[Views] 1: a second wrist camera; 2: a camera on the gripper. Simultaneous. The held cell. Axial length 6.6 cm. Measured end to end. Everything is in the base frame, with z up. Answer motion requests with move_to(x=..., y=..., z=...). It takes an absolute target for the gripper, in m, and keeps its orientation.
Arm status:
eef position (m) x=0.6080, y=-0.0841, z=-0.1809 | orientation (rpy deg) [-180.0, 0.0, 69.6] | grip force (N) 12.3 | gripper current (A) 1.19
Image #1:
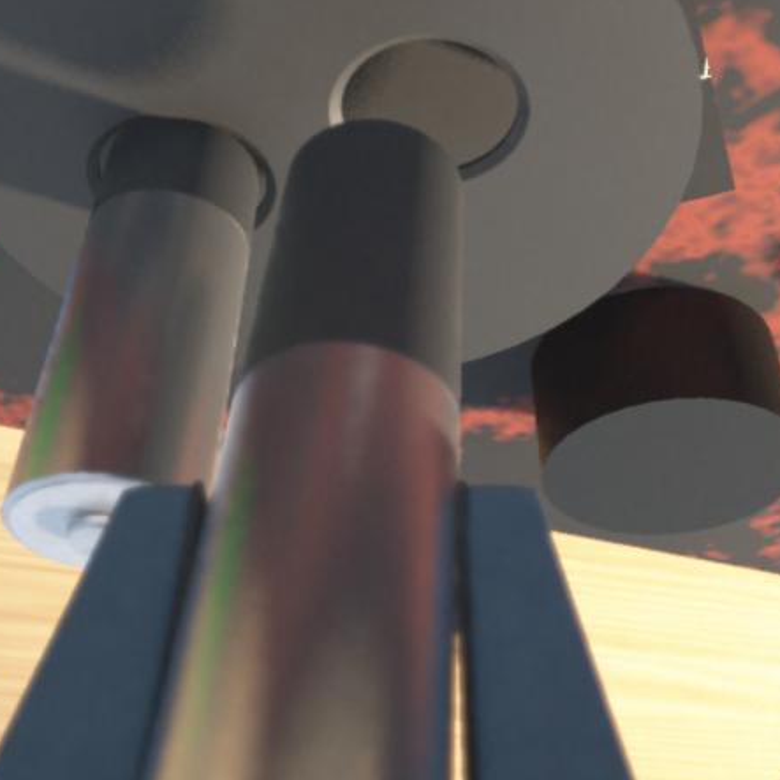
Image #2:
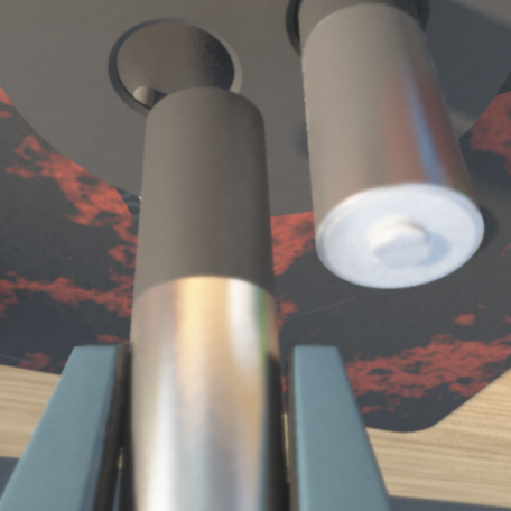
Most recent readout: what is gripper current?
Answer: 1.19 A
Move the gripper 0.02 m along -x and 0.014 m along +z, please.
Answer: move_to(x=0.5880, y=-0.0841, z=-0.1669)
